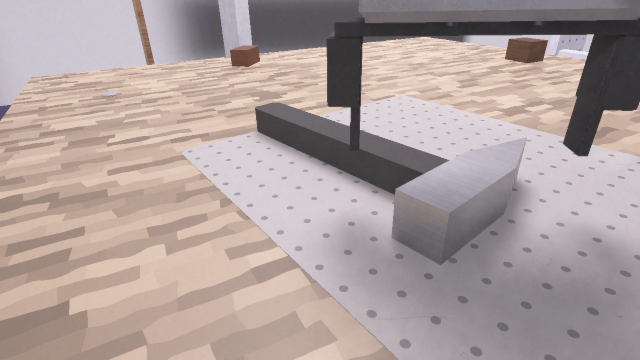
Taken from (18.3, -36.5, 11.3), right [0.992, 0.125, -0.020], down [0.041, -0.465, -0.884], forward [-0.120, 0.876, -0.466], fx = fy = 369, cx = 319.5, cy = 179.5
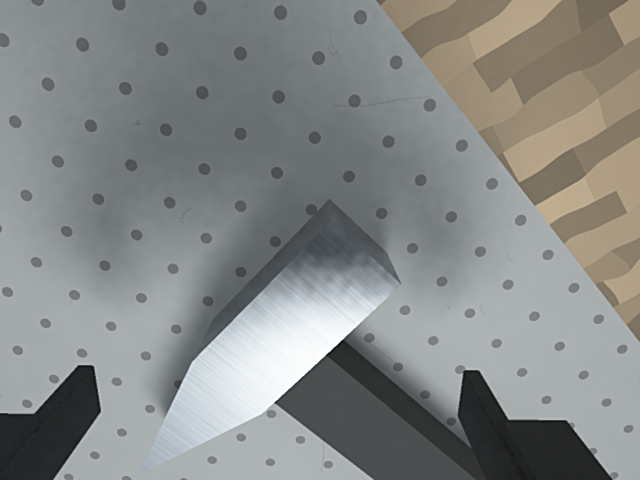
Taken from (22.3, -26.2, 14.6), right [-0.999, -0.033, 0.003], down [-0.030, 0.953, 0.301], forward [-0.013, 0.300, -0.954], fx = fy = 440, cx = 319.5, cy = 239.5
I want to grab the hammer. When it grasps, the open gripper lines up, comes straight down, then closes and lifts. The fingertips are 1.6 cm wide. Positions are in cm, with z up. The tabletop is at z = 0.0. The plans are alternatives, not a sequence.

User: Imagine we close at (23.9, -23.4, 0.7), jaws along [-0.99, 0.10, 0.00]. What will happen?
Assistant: A finger catches its edge, and pushes it aside.

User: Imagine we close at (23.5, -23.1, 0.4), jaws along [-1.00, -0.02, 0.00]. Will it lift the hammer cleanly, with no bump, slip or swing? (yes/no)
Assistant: no
